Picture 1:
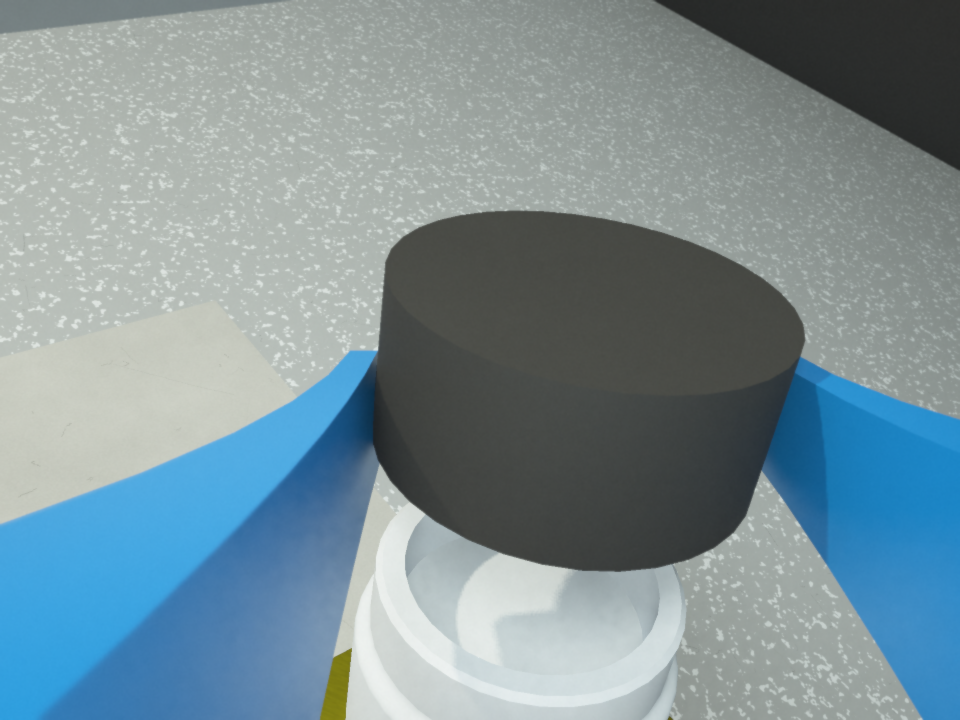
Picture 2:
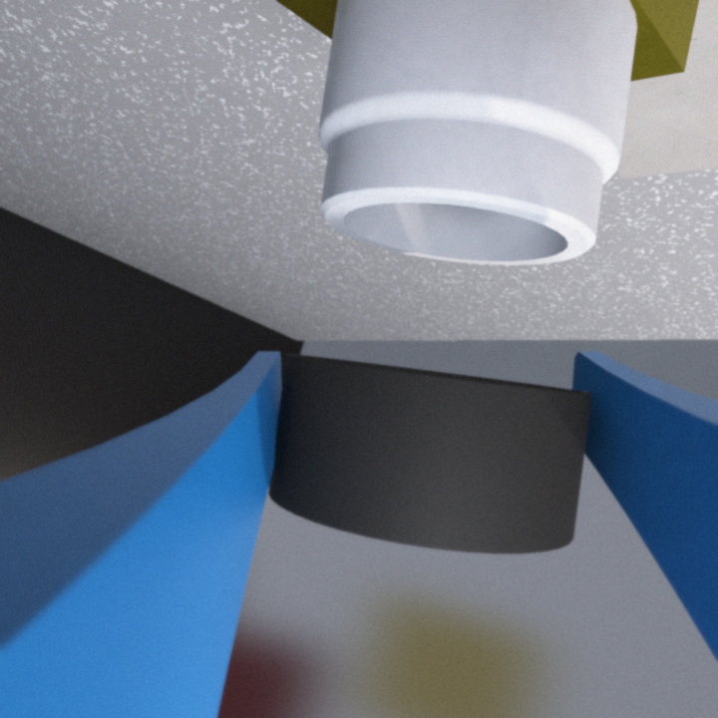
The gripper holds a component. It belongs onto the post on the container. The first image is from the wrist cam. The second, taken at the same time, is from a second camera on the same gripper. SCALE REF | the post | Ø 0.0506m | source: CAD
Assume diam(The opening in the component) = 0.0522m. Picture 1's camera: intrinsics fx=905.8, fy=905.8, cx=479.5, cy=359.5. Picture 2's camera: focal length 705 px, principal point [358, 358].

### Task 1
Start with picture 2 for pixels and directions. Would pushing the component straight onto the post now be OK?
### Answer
Not yet. Tilt the component's back end 3 degrees toward the camera, pivoting on its leading end. Then guide it straight on.
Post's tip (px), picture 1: [532, 569]
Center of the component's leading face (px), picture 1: [561, 441]
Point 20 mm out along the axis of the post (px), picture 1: [555, 473]
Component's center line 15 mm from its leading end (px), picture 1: [579, 352]
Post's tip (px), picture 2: [453, 235]
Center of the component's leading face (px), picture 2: [435, 372]
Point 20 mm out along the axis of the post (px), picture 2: [438, 341]
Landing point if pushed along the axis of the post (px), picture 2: [454, 236]
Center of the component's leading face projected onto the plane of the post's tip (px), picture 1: [531, 568]
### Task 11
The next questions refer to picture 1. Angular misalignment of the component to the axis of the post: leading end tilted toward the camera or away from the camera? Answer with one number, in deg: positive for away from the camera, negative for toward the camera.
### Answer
-3
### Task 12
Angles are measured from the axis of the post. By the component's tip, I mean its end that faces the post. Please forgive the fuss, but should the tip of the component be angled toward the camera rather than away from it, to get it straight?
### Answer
No
